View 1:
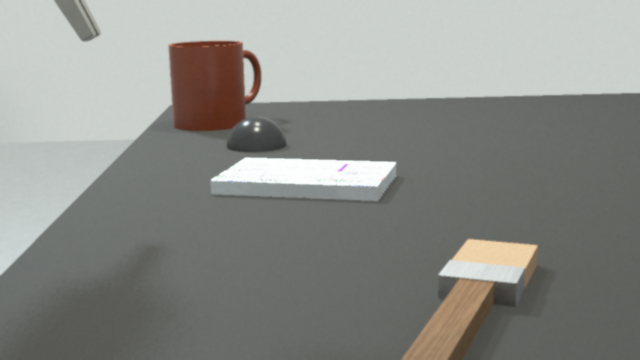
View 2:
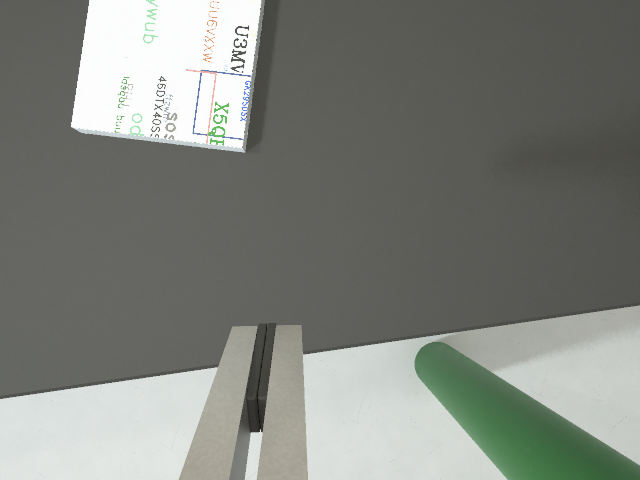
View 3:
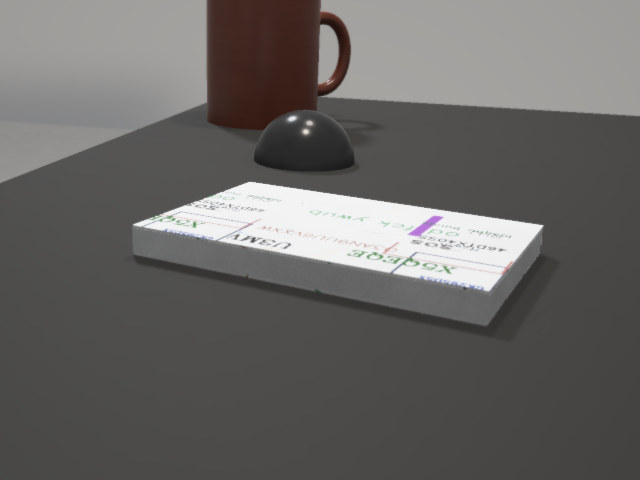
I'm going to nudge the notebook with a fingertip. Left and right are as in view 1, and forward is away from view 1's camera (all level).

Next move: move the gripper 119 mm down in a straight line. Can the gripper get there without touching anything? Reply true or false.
true
